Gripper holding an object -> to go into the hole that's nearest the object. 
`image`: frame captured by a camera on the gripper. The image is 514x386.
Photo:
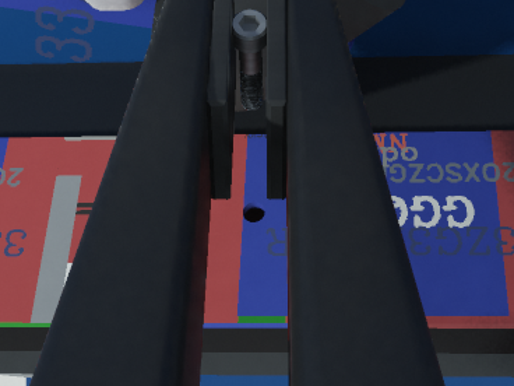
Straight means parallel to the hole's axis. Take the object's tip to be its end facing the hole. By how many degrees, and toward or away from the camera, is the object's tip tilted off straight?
1.9 degrees, away from the camera.

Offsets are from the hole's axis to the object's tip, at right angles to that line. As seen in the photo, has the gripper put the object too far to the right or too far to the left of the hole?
It has put it too far to the right.

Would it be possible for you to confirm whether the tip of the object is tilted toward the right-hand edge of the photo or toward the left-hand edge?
It is tilted toward the left-hand edge.

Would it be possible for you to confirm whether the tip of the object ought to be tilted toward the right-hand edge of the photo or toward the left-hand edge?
It ought to be tilted toward the right-hand edge.
